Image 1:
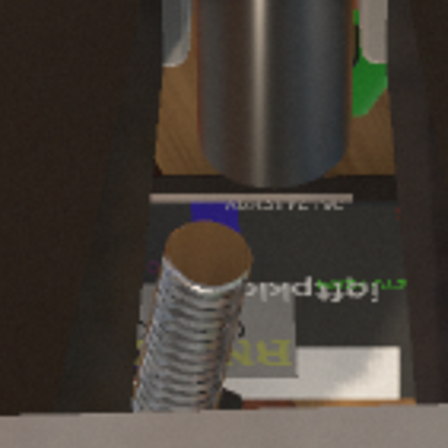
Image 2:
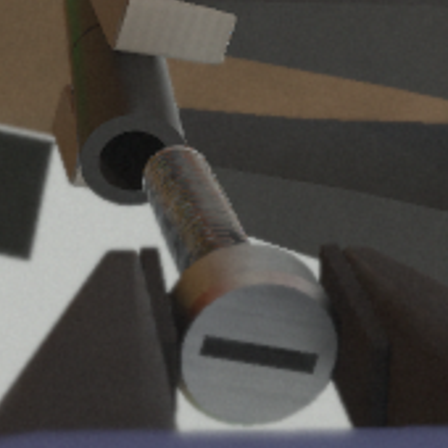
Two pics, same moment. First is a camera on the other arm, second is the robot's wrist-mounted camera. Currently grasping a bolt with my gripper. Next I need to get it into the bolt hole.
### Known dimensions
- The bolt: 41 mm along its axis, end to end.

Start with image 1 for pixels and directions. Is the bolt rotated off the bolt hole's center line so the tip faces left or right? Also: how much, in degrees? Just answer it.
right, 11 deg

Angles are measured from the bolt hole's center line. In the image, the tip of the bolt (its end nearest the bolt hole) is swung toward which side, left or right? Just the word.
right

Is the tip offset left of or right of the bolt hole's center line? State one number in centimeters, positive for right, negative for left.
-0.6

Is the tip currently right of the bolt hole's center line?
no

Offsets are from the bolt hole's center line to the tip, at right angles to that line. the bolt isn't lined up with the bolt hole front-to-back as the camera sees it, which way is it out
forward, toward the camera

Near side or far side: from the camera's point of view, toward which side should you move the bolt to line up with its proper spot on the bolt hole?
Far side
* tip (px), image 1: x=209, y=252
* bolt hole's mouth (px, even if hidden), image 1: x=274, y=130
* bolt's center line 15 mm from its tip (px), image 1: x=180, y=376
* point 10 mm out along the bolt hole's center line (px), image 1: x=274, y=218
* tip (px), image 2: x=175, y=176
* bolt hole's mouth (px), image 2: x=133, y=161
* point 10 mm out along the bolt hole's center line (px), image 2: x=141, y=206
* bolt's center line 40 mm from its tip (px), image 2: x=257, y=350
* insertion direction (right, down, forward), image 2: [-0.05, -0.51, 0.86]
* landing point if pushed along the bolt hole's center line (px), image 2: x=164, y=125
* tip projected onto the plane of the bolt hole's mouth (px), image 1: x=207, y=151
